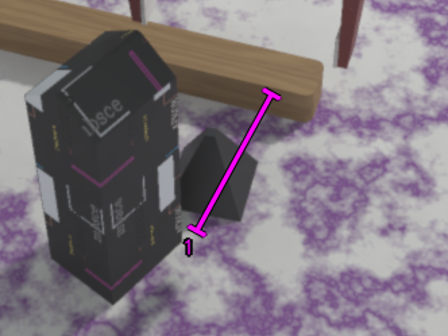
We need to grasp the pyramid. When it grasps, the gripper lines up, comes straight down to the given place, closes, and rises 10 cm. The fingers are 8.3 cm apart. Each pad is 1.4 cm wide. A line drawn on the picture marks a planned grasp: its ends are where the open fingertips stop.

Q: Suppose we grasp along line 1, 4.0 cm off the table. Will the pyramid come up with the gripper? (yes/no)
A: no
